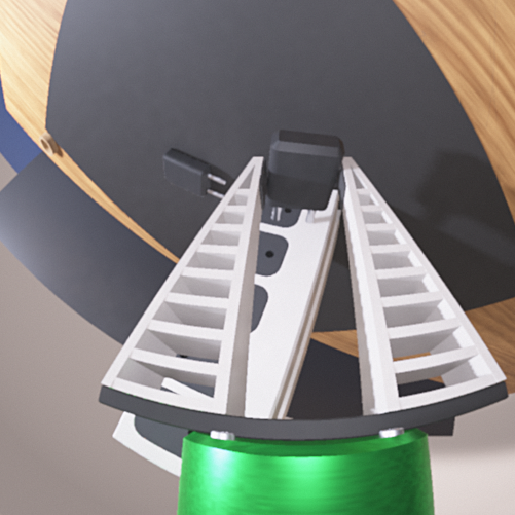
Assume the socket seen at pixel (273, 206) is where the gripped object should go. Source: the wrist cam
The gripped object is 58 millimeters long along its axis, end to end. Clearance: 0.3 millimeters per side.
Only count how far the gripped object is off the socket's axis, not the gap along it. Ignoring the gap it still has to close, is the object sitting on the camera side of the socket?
Yes
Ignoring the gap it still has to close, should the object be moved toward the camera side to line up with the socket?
No
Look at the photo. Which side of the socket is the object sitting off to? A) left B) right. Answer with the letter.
B
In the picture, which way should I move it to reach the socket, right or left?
left
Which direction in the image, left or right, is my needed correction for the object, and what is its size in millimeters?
Left, 10.7 mm
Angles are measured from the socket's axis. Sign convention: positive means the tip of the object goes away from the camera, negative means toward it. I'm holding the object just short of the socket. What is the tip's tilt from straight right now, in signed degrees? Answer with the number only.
3.4
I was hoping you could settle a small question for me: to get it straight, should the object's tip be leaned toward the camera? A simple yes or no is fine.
Yes
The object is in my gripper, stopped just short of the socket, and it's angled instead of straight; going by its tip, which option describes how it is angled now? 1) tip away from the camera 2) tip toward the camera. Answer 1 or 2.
1
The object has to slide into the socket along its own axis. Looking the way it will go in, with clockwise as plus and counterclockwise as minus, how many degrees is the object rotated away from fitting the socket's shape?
-15.8°
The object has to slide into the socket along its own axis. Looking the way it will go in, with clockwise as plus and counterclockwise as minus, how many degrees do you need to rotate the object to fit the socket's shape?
+15.8°
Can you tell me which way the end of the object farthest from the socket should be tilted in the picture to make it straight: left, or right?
Left
